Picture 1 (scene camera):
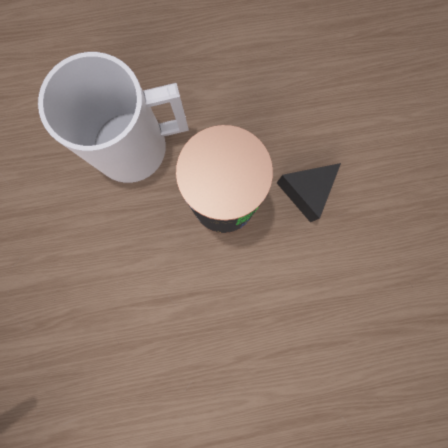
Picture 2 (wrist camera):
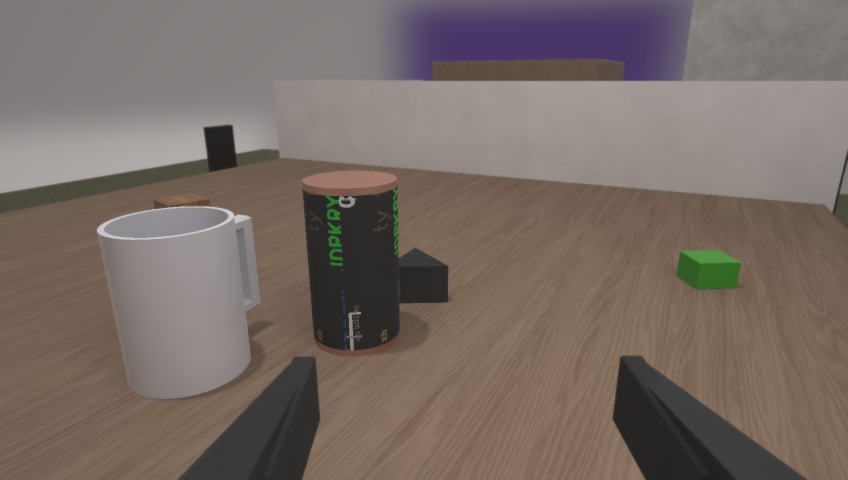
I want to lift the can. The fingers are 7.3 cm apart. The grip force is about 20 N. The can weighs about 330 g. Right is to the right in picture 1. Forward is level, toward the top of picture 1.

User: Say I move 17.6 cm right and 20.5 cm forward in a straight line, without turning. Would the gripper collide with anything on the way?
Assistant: Yes.
